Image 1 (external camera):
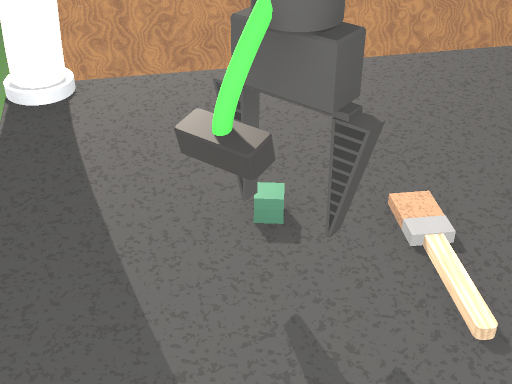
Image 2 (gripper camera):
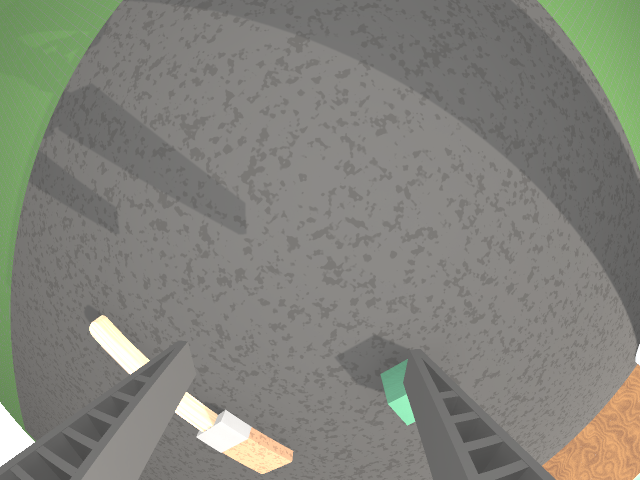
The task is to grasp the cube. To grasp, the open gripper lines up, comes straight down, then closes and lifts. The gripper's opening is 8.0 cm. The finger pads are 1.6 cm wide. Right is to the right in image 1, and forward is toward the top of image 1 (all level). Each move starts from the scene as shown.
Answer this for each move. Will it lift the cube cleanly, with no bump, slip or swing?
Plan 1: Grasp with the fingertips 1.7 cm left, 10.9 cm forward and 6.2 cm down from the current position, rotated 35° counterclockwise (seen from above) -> Yes
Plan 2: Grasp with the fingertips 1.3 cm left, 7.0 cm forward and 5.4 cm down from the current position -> No
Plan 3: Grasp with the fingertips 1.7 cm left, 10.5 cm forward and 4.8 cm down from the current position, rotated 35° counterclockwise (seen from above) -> Yes
